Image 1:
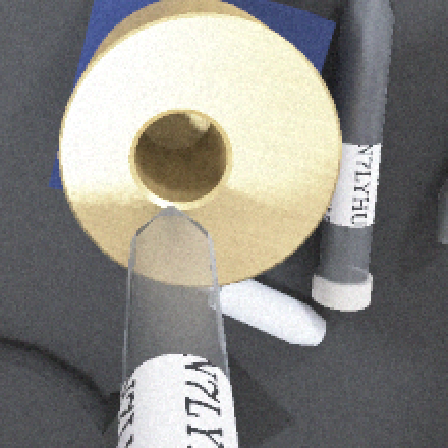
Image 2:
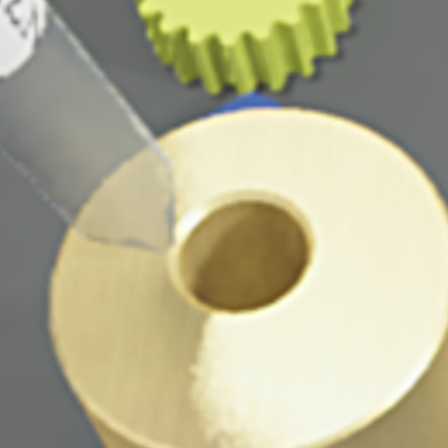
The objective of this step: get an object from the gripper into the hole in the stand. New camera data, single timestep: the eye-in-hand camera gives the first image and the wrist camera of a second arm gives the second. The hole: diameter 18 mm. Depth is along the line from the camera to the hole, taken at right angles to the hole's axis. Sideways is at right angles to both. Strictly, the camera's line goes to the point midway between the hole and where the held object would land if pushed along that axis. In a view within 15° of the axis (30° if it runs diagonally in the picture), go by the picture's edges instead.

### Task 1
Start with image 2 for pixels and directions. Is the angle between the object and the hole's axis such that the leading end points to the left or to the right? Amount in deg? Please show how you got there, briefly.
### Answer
Leading end at (163, 241)
30 mm back along its center line: (61, 122)
If it were straight, that would be at (107, 108)
The difference has a component of 48.2 px to the left
At about 8.42 px/mm, that's 48.2 / 8.42 = 5.7 mm
Its tail end leans asin(5.7 / 30) = 11° that way, so its leading end points to the right
So: 11 degrees right

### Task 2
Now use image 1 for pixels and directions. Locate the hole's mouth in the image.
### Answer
(181, 159)

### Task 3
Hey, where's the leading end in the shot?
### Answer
(170, 213)

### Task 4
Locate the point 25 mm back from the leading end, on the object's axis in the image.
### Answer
(173, 291)

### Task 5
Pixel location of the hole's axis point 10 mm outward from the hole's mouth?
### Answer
(183, 174)

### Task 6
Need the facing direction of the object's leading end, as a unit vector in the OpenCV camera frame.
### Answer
[-0.06, -0.39, 0.92]

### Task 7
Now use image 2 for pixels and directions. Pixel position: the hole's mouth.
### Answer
(241, 251)

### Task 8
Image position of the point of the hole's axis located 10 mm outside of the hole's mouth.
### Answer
(227, 210)

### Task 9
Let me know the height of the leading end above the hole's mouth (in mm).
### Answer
3.6

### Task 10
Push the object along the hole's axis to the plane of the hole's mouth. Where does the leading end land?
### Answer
(169, 255)

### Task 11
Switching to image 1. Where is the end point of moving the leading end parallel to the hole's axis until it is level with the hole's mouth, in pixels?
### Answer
(170, 207)

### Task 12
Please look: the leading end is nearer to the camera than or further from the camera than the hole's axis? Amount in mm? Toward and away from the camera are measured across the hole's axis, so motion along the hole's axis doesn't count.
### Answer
9.5 mm further
